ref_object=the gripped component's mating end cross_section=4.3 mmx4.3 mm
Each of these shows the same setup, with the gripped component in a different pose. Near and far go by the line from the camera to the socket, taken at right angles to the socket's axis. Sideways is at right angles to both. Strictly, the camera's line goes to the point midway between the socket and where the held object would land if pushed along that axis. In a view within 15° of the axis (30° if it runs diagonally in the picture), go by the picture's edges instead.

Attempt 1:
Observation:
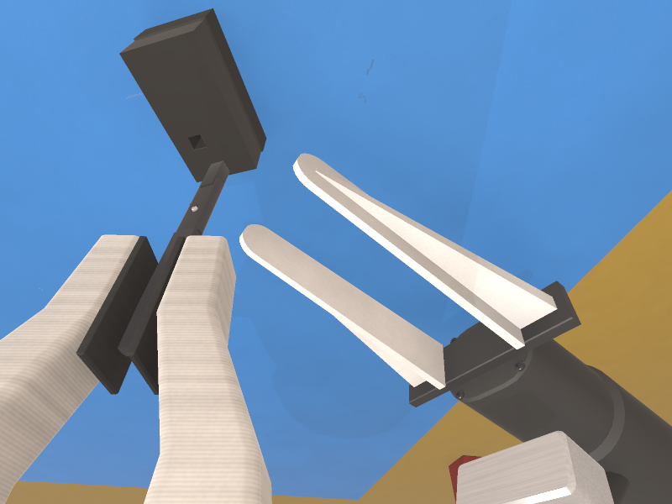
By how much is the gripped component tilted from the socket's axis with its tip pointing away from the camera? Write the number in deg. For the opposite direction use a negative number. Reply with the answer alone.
-2
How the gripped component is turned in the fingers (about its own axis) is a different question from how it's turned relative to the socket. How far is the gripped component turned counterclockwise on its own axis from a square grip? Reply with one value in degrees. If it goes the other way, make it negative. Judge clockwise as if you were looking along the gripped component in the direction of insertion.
+20
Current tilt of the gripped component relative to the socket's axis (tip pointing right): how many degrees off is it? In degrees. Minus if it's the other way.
+2
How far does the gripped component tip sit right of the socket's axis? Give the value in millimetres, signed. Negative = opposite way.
+10
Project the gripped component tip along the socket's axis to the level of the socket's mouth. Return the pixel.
[228, 148]

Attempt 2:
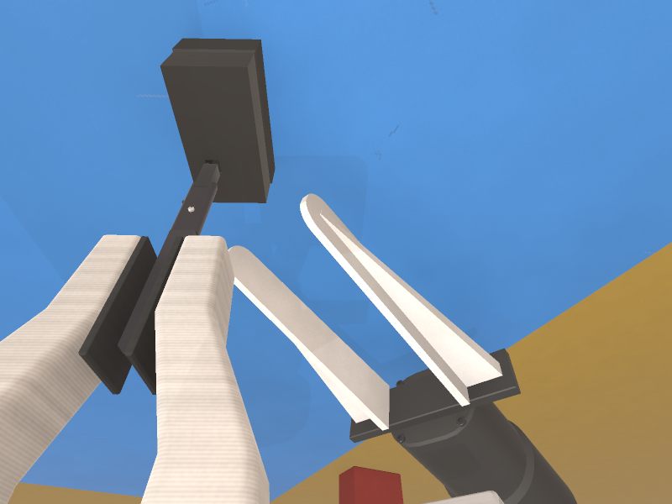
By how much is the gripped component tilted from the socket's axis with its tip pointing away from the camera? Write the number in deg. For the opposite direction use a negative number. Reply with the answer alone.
0
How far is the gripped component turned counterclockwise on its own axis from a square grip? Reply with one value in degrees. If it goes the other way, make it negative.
0
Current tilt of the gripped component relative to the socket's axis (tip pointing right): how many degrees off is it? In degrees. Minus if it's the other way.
0
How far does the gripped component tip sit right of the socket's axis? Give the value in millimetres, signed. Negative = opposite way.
0
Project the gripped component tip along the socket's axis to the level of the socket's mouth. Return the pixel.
[213, 166]
